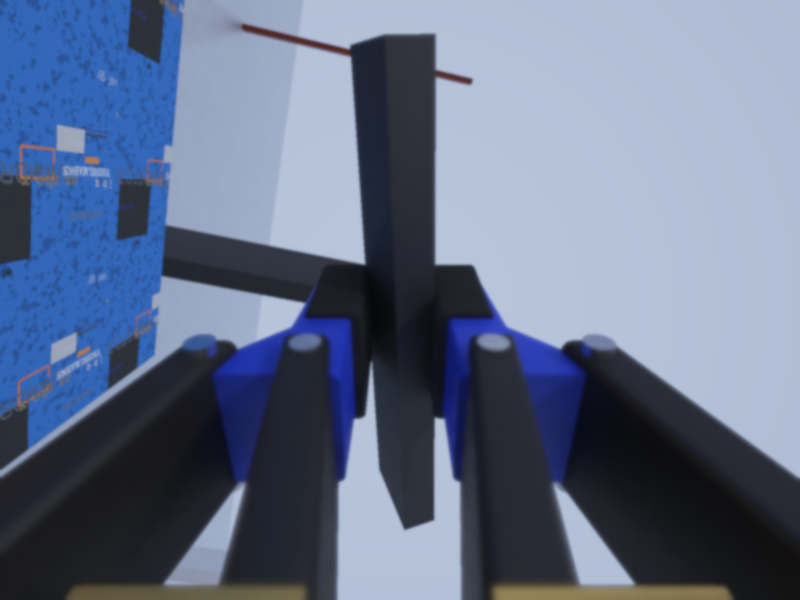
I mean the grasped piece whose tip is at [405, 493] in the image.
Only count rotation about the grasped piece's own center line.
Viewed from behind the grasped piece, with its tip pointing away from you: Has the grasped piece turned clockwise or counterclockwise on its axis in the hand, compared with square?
counterclockwise
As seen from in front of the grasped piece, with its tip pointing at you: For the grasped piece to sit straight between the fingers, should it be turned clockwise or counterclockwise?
counterclockwise
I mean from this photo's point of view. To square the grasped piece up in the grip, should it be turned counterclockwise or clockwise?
clockwise
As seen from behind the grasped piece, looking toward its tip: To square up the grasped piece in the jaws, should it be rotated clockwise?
yes
